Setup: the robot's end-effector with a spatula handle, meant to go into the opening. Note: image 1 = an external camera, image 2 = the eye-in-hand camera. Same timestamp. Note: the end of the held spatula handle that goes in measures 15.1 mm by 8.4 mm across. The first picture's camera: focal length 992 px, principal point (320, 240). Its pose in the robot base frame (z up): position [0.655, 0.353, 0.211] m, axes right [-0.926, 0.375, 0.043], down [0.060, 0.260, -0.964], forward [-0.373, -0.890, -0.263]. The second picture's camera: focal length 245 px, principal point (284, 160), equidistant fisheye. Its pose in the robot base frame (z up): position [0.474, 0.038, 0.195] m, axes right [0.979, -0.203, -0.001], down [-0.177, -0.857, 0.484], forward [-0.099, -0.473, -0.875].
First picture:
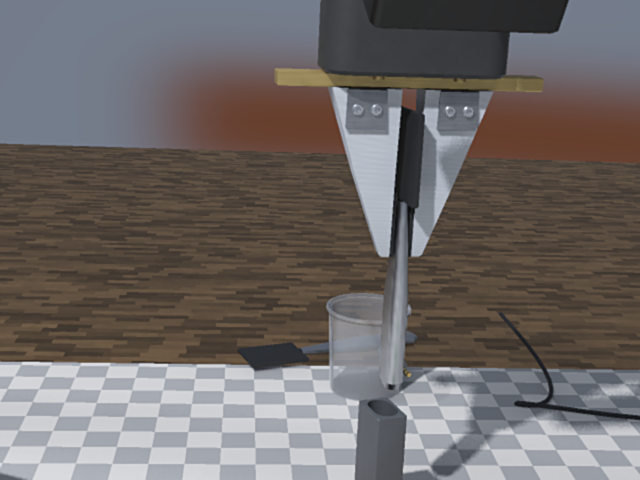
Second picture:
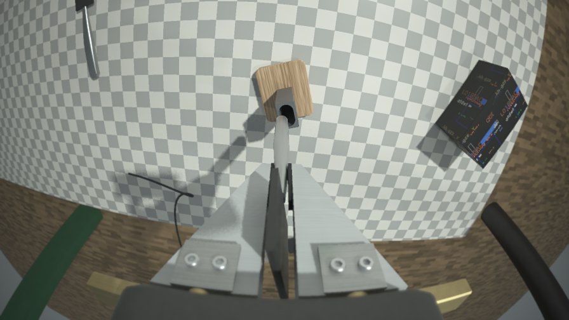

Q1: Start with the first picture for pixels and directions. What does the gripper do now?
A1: Twist the spatula handle 4 degrees counterclockwise, as seen from its back end. Shift the spatula handle 2.7 mm left and 3.5 mm closer to the camera. Then push it straight in.

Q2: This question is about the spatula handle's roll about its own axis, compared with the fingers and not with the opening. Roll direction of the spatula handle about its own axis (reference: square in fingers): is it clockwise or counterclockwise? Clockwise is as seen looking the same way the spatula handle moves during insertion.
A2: Counterclockwise
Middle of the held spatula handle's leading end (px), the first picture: (390, 385)
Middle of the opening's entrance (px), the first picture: (382, 407)
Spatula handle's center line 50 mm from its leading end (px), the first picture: (396, 282)
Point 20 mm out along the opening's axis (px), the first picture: (385, 367)
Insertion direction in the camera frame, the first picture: [-0.04, 0.96, 0.26]
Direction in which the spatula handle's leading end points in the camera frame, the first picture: [-0.04, 0.96, 0.26]
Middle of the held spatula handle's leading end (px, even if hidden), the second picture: (282, 123)
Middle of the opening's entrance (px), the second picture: (287, 115)
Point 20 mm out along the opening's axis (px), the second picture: (287, 125)
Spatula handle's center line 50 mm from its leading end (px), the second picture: (281, 155)
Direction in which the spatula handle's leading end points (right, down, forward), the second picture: [0.00, -0.48, 0.88]
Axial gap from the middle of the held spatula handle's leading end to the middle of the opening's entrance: 9.6 mm
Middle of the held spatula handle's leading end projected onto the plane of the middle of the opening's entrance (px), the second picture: (282, 119)
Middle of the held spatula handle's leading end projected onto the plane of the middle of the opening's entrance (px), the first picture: (388, 405)

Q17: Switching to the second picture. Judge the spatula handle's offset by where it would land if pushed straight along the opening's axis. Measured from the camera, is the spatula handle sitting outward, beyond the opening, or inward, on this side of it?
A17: Outward

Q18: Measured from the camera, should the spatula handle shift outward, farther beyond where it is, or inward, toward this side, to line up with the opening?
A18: Inward
